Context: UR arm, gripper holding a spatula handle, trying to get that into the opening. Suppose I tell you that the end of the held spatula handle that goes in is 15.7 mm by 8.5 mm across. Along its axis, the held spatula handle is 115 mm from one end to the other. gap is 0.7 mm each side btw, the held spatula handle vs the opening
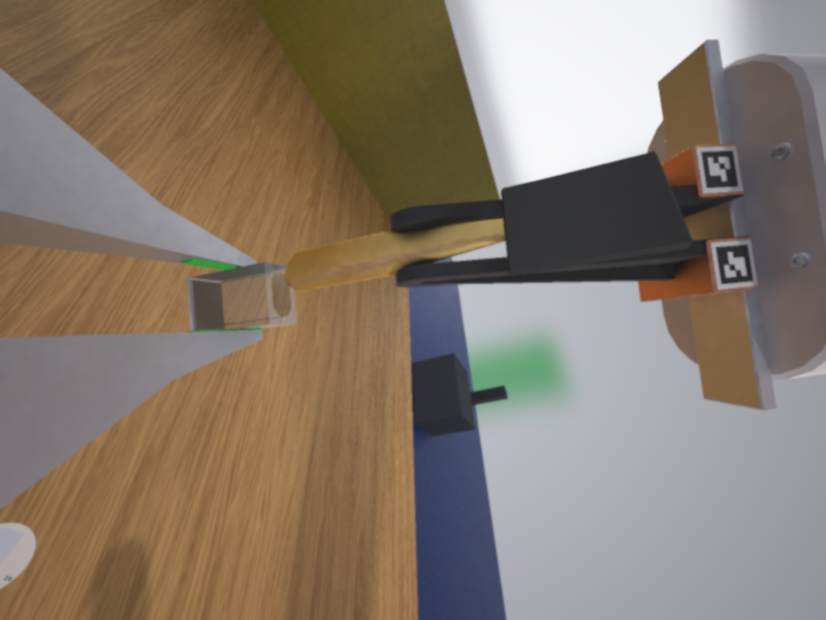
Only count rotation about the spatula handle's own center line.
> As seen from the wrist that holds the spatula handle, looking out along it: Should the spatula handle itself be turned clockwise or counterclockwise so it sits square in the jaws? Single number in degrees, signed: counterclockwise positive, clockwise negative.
26
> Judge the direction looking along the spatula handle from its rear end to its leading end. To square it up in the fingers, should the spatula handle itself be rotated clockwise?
no
